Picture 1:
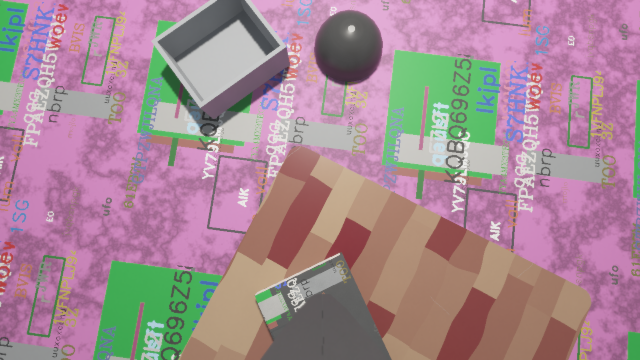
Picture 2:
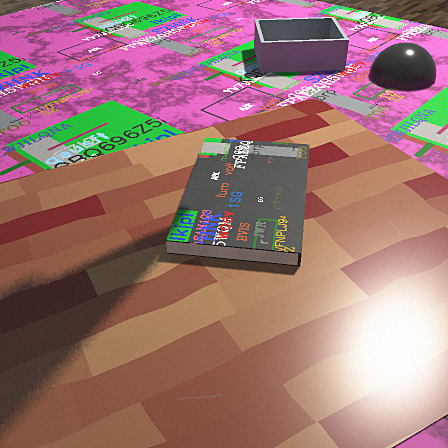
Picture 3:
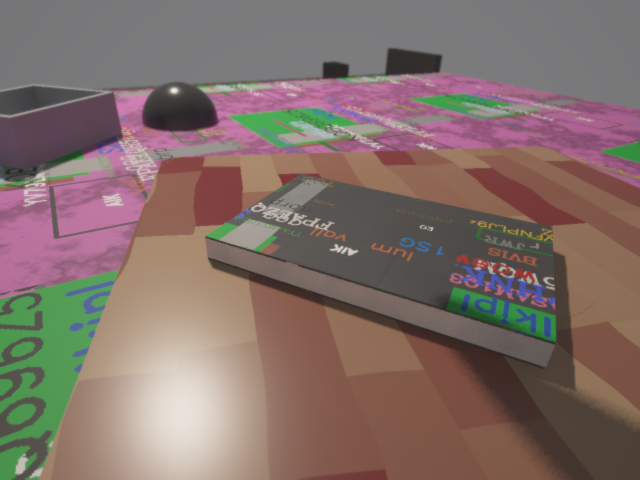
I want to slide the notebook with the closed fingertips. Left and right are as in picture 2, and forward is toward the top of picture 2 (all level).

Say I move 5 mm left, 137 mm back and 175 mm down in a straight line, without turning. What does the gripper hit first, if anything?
The notebook
